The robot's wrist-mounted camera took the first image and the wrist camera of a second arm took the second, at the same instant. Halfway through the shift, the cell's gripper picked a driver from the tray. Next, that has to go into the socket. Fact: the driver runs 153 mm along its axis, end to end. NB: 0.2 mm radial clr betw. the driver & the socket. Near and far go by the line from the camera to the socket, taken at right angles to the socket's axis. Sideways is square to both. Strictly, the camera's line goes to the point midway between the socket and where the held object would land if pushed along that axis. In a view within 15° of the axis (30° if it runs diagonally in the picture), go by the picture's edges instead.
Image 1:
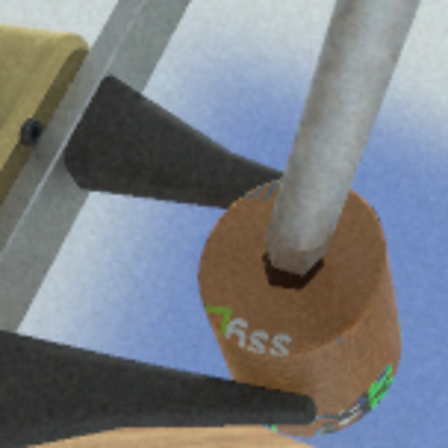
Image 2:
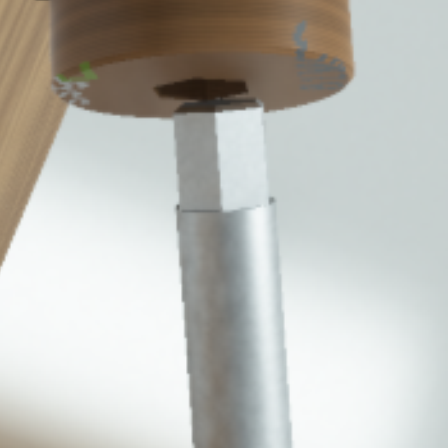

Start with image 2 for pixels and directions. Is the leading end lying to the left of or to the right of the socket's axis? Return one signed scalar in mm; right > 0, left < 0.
1.6
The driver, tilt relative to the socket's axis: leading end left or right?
left
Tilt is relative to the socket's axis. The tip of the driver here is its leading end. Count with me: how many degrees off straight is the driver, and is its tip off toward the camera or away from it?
16.3 degrees, toward the camera.
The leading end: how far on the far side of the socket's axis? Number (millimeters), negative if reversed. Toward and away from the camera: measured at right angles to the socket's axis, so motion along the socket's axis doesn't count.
-0.1
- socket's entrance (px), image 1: (293, 260)
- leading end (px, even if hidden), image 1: (294, 246)
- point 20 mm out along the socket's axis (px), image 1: (275, 196)
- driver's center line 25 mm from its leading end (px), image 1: (319, 172)
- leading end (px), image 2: (218, 102)
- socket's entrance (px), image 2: (201, 90)
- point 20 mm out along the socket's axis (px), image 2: (209, 296)
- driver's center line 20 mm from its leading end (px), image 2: (232, 303)
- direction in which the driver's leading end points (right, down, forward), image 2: [-0.07, -1.00, -0.03]
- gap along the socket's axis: 1.4 mm
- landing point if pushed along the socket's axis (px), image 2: (217, 88)
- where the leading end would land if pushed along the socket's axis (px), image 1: (295, 251)
